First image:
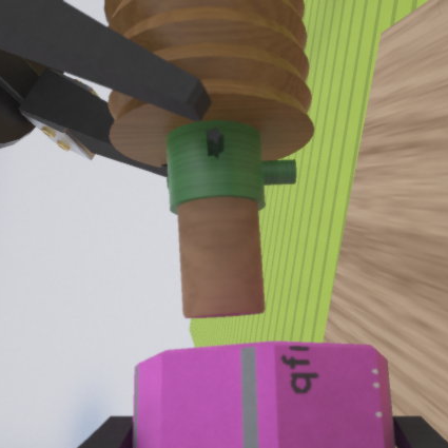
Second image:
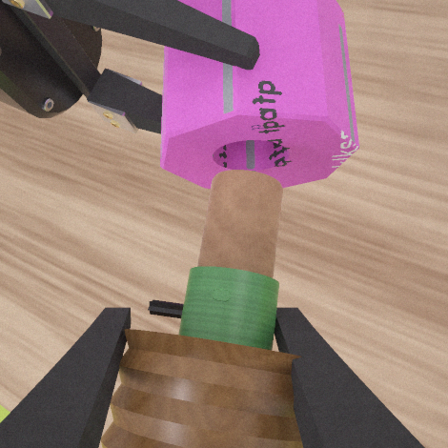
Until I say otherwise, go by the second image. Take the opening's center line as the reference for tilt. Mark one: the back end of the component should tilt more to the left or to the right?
right
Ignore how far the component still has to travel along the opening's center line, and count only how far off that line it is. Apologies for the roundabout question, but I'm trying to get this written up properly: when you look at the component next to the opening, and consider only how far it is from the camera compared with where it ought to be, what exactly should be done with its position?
Move it farther from the camera
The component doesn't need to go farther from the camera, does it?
Yes, it does.
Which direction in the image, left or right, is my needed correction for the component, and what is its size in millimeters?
Right, 1.1 mm
